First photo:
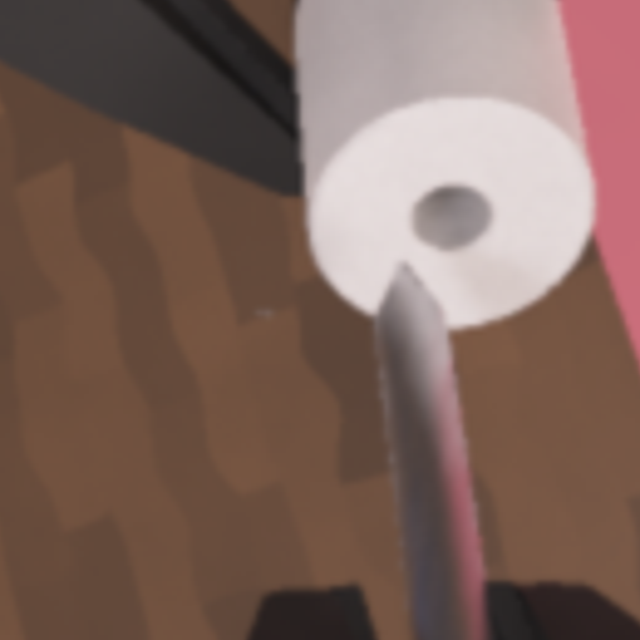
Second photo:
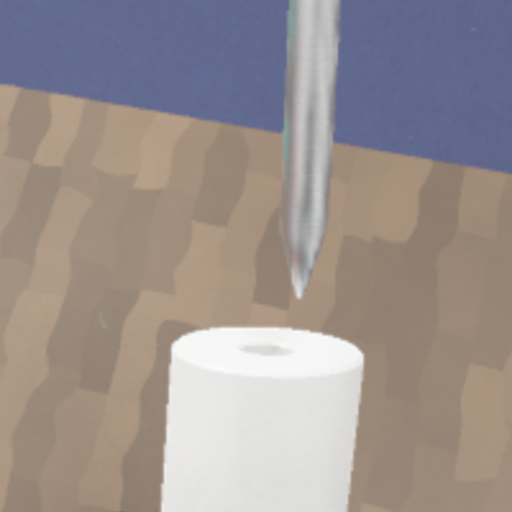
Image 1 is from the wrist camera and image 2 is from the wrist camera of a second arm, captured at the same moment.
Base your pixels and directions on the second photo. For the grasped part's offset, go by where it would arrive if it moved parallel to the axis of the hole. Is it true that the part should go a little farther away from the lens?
Yes
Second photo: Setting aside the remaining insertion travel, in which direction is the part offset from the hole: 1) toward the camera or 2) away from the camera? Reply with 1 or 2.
1
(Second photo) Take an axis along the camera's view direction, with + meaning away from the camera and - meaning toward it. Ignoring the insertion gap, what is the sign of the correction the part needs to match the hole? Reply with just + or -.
+
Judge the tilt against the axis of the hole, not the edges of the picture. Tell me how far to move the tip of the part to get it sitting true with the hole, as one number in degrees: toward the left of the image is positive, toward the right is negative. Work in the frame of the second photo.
2.5°
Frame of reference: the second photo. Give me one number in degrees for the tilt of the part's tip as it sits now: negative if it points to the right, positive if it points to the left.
-2.5°
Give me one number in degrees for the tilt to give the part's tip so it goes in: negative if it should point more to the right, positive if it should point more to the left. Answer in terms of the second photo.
+2.5°
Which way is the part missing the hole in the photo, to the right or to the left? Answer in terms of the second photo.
It's missing it to the right.
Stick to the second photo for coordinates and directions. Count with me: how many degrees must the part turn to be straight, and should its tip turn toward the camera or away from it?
4.0 degrees, toward the camera.
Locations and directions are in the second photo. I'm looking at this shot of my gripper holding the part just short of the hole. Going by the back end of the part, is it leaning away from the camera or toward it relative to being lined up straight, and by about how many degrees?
Toward the camera, 4.0°
